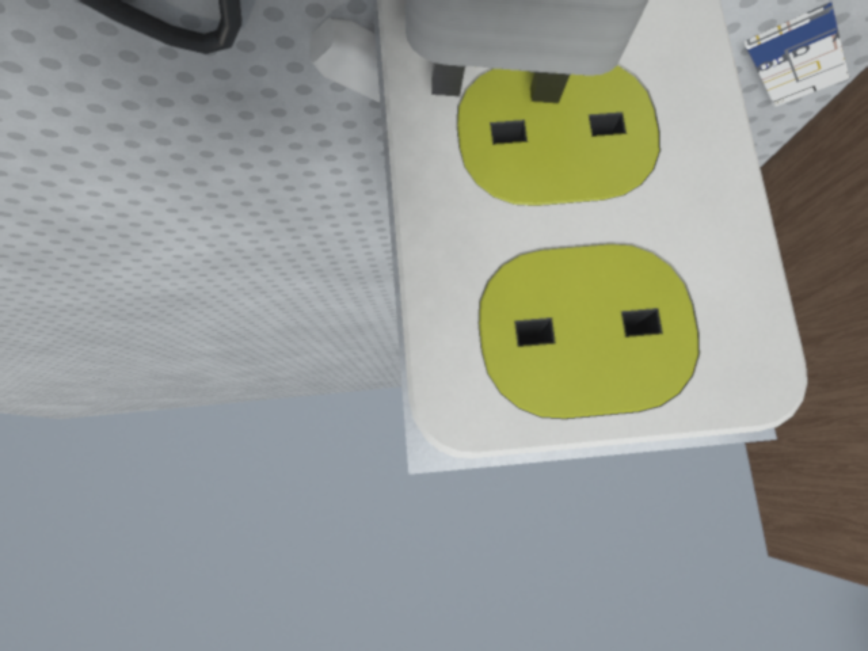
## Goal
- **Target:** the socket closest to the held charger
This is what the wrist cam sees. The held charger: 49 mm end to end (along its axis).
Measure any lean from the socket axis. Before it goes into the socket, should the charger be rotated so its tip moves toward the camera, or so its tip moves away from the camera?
It should be rotated so its tip moves away from the camera.
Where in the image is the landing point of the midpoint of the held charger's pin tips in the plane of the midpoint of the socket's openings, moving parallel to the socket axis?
(494, 98)
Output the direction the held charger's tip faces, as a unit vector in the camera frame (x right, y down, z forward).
[-0.10, 0.37, 0.92]
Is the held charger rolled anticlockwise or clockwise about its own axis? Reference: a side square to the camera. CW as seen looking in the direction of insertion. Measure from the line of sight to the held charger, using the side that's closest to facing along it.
anticlockwise
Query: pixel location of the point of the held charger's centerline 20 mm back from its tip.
(514, 17)
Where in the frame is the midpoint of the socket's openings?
(558, 128)
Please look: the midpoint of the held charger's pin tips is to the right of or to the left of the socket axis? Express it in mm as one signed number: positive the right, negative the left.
-15
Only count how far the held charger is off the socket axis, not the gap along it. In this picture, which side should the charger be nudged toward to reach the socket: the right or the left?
It should be nudged toward the right.
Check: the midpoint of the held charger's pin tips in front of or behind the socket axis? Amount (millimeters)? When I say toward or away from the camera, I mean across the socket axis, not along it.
behind, 4 mm
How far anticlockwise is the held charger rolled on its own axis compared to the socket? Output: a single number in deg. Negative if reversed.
-5
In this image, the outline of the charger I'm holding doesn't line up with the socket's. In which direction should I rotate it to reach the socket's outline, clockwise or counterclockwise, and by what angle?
Counterclockwise, 5°.
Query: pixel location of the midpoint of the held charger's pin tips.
(494, 93)
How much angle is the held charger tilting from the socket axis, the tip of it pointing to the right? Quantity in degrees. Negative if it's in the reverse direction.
-3
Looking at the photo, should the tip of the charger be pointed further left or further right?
It should be pointed further right.
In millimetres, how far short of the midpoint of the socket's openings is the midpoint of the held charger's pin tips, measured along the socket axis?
2 mm
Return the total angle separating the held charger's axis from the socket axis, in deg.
10 degrees
